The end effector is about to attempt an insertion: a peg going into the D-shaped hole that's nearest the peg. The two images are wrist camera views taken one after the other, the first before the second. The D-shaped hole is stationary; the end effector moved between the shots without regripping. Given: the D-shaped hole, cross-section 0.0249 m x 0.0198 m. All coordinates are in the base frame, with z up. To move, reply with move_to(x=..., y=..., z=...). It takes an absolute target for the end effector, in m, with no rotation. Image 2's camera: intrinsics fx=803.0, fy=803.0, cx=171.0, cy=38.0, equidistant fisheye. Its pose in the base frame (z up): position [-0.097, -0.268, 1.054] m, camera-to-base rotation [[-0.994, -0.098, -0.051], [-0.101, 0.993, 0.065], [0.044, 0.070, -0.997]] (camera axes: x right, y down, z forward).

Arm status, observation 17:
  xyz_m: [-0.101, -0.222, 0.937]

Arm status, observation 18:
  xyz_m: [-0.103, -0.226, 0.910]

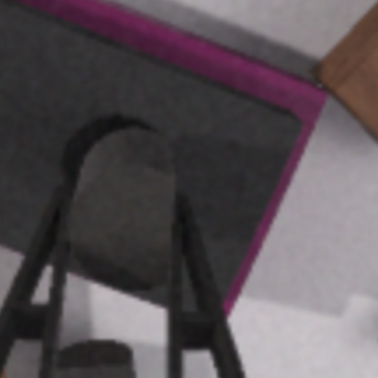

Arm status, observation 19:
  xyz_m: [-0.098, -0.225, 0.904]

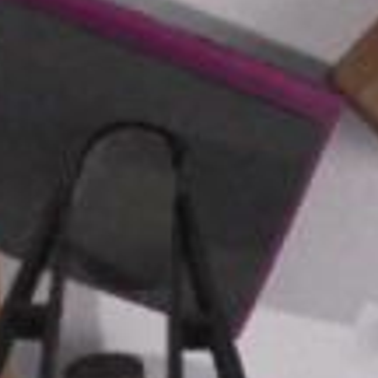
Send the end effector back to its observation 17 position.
move_to(x=-0.101, y=-0.222, z=0.937)

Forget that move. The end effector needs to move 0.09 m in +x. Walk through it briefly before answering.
Now at [-0.098, -0.225, 0.904]
Move by [0.090, 0.000, 0.000]
x: -0.098 + 0.090 = -0.008
y: -0.225 + 0.000 = -0.225
z: 0.904 + 0.000 = 0.904
Answer: move_to(x=-0.008, y=-0.225, z=0.904)

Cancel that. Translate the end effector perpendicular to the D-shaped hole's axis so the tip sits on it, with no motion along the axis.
move_to(x=-0.098, y=-0.225, z=0.904)
